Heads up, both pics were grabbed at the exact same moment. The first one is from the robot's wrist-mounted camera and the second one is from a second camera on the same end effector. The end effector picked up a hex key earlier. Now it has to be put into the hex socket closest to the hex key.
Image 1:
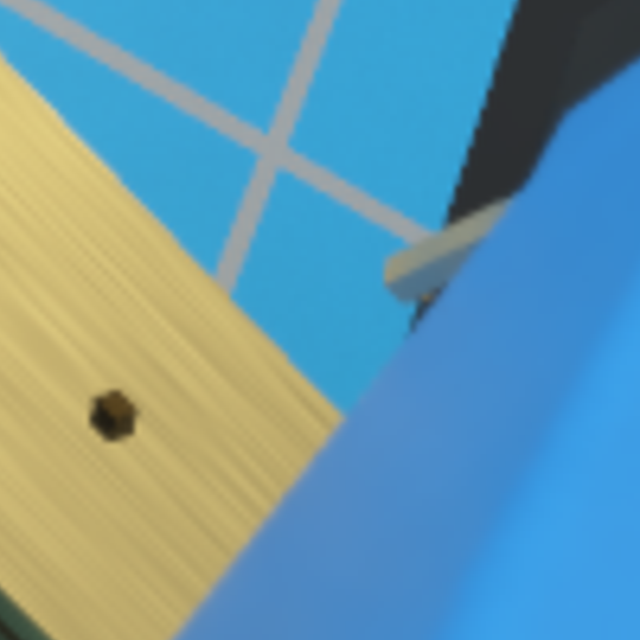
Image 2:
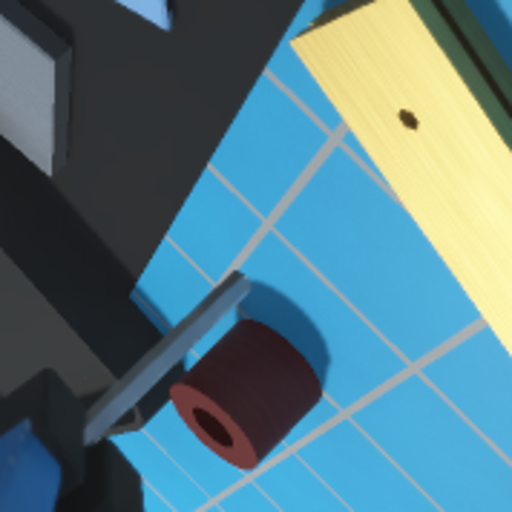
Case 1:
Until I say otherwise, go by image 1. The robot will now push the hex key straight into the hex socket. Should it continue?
Yes. It's lined up and straight, so push it straight in.
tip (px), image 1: [403, 279]
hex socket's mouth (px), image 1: [113, 416]
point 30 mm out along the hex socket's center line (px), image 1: [364, 297]
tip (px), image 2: [243, 279]
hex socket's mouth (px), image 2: [408, 119]
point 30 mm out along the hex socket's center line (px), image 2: [265, 258]
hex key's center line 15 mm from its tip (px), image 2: [163, 356]
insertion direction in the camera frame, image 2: [0.68, -0.65, 0.32]
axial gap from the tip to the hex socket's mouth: 34.2 mm
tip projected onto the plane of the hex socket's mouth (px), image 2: [408, 119]
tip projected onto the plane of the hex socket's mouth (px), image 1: [113, 416]
